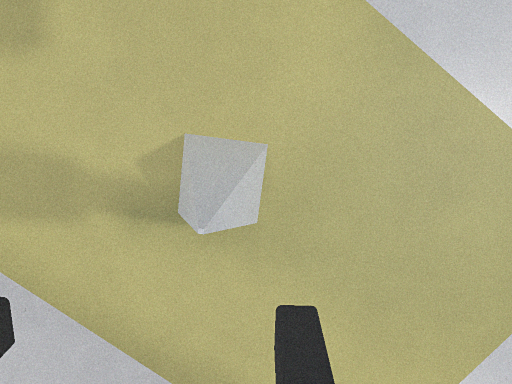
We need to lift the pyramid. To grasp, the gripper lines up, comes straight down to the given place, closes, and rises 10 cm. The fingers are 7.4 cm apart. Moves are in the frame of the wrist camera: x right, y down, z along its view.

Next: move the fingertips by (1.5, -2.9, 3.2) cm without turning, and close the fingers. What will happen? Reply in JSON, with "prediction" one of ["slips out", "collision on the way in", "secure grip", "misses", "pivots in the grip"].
{"prediction": "secure grip"}

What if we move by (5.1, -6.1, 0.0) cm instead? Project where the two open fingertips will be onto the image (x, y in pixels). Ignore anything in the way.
(195, 106) and (455, 113)

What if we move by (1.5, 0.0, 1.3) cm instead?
(84, 306) and (318, 313)
